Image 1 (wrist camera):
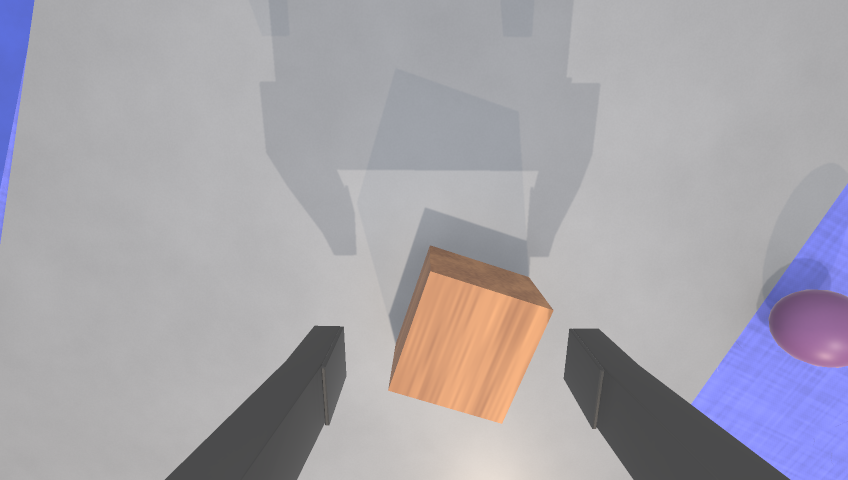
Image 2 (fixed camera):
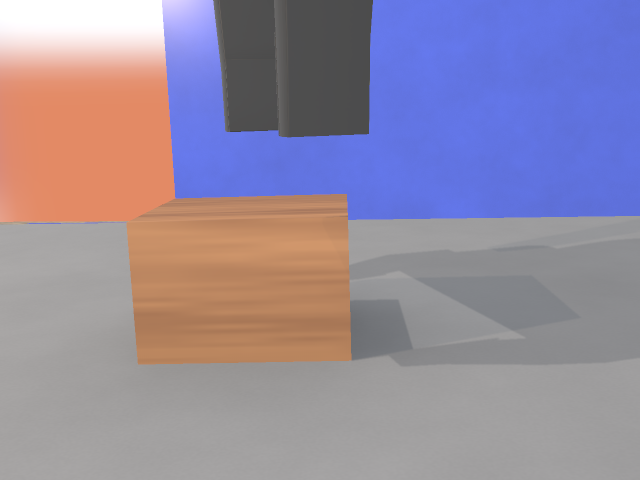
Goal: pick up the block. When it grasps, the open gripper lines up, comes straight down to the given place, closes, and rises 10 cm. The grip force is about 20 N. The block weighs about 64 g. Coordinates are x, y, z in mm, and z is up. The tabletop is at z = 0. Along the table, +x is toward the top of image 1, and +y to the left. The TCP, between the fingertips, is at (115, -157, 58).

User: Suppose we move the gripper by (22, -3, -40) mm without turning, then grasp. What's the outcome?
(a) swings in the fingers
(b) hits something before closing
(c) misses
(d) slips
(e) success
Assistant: d
